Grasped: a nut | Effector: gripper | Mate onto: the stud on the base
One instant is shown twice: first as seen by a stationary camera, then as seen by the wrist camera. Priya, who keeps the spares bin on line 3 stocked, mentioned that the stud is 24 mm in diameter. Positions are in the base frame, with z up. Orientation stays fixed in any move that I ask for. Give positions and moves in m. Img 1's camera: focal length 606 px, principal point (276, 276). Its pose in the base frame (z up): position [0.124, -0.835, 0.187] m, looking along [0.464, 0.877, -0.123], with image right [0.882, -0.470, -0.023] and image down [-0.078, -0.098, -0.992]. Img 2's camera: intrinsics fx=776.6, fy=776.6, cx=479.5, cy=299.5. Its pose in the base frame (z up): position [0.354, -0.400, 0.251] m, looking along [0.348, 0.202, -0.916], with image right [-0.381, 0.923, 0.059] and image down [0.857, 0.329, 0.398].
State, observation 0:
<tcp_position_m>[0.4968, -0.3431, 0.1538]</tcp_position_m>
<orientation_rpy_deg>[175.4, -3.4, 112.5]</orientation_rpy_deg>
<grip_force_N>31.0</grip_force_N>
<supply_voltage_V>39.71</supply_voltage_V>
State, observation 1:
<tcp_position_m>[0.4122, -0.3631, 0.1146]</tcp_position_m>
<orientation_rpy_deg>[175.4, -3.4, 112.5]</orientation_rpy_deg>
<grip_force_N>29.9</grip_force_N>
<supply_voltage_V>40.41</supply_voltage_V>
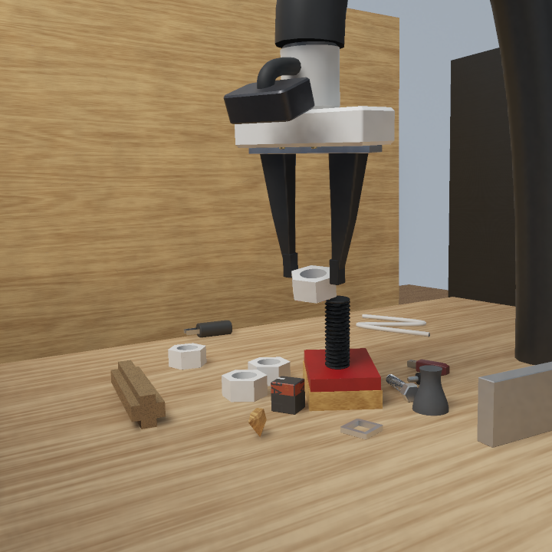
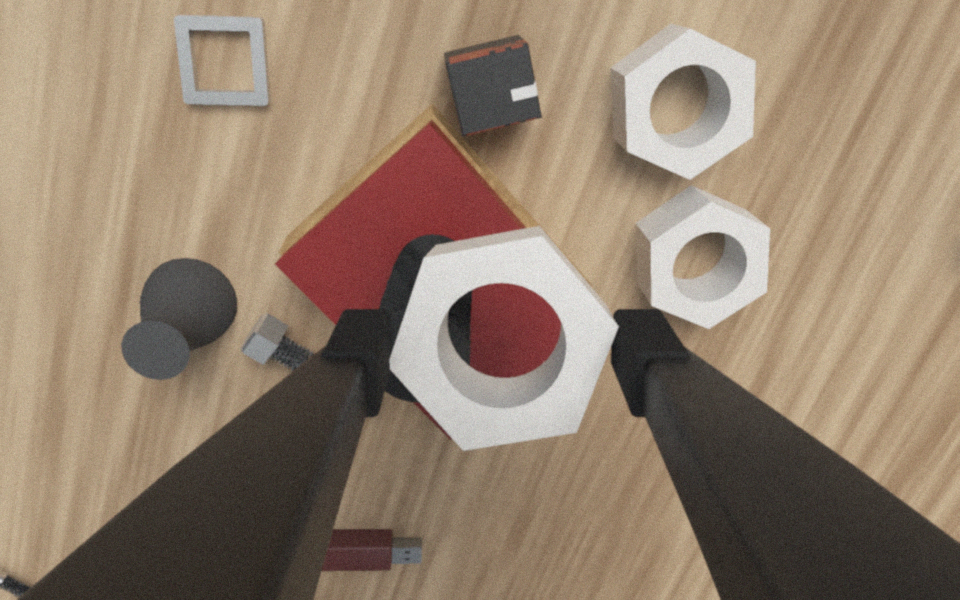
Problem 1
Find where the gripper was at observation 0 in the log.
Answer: [0.4968, -0.3431, 0.1538]
